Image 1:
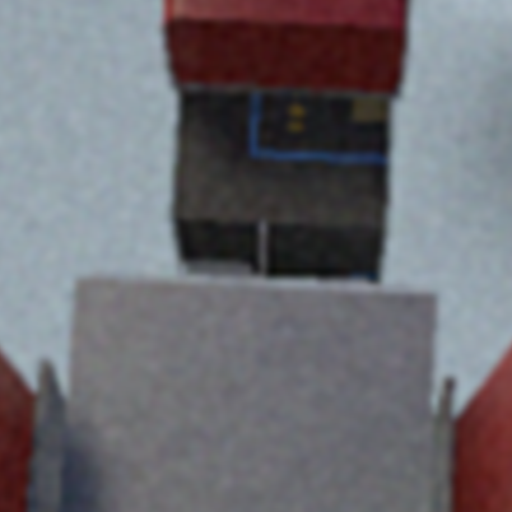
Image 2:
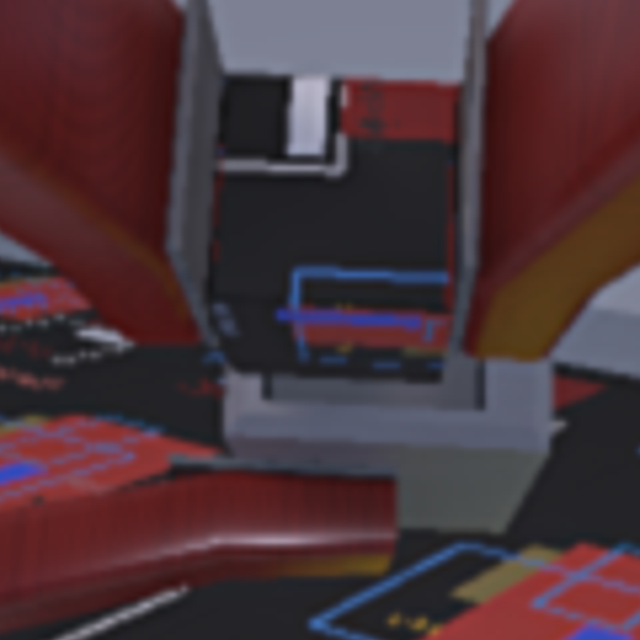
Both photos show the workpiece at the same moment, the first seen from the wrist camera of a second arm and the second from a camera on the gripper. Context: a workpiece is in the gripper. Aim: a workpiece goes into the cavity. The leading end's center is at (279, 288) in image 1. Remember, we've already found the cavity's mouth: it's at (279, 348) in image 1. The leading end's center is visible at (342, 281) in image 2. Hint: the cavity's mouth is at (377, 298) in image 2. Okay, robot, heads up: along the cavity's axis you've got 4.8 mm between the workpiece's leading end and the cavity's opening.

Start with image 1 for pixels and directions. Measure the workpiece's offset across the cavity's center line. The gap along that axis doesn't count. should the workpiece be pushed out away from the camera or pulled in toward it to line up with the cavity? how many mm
pushed out away from the camera, 4 mm
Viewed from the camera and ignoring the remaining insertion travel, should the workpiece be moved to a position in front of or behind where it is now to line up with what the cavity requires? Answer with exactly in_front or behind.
behind
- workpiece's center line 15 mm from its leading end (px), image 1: (286, 156)
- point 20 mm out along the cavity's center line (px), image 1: (287, 177)
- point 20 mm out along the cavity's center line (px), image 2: (377, 235)
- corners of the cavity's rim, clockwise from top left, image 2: (274, 188), (492, 199), (484, 411), (260, 400)
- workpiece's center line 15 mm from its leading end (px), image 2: (338, 232)
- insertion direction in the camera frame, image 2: [0.00, 0.18, 0.98]
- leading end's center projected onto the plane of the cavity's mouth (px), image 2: (343, 295)
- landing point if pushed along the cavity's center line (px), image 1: (277, 330)
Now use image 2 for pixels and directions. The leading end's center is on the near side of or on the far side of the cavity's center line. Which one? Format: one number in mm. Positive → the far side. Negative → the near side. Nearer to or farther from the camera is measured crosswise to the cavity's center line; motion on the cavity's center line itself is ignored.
0
